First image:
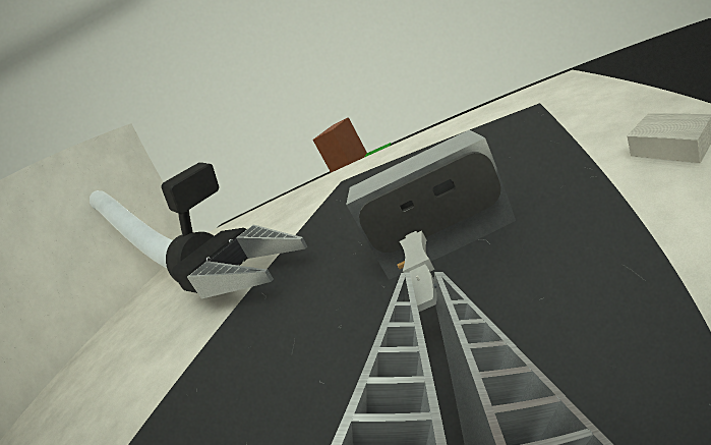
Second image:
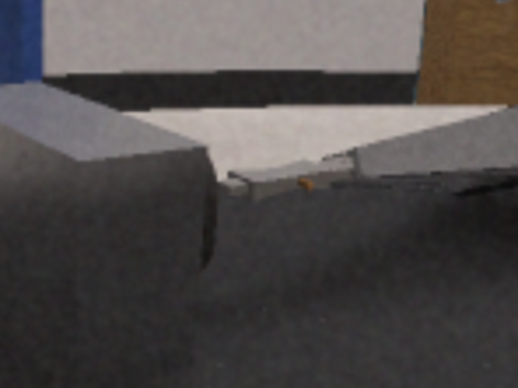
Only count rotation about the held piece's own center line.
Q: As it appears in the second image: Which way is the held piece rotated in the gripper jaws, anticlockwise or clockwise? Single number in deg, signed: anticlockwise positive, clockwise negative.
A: -28
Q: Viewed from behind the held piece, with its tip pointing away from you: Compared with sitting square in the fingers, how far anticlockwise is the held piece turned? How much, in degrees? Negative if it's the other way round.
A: +28
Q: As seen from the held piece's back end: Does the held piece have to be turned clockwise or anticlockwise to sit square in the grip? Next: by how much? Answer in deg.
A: Clockwise, 28°
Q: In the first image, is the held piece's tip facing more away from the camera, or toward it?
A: Away
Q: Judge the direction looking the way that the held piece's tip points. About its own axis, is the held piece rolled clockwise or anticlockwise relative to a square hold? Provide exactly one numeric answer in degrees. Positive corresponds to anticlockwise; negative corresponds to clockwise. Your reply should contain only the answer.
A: +28
